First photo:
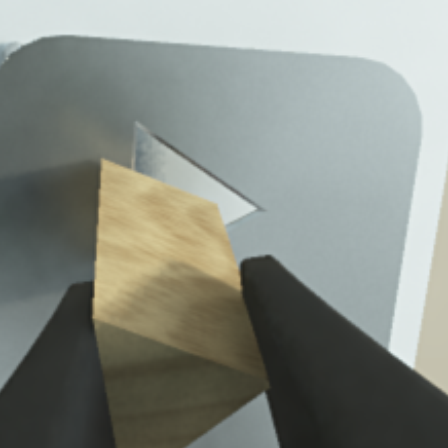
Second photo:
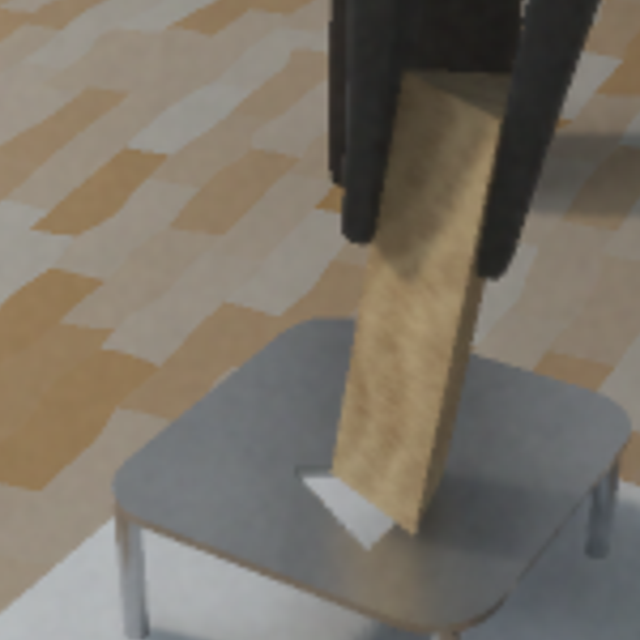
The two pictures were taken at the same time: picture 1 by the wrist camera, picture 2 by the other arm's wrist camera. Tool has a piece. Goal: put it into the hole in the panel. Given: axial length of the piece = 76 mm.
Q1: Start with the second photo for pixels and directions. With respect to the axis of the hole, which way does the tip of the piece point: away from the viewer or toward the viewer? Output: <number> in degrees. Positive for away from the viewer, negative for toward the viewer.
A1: -1

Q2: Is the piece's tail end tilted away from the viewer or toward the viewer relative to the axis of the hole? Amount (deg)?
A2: 1° away

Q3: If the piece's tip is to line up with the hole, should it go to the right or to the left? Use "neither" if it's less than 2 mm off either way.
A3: left

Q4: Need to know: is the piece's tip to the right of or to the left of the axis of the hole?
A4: right

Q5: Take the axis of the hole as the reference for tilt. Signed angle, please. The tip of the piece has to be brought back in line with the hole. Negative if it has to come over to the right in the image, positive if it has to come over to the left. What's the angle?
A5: -7°

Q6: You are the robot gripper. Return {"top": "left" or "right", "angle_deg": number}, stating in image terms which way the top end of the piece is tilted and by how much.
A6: {"top": "right", "angle_deg": 7}

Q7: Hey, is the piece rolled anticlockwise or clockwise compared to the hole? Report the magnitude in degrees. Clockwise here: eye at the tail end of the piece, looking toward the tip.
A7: 13° anticlockwise

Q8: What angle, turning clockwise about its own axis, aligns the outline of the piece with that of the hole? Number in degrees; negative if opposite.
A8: 13
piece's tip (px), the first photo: [147, 214]
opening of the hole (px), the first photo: [175, 206]
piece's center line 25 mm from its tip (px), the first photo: [151, 257]
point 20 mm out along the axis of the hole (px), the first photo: [195, 230]
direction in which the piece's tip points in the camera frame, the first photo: [-0.04, -0.43, 0.90]
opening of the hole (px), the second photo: [367, 494]
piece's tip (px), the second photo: [396, 493]
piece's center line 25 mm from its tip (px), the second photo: [420, 373]
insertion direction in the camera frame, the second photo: [0.00, 0.82, 0.57]
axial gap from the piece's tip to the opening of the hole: 0.0015 m
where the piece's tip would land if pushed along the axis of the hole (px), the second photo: [395, 499]
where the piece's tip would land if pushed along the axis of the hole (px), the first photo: [145, 212]
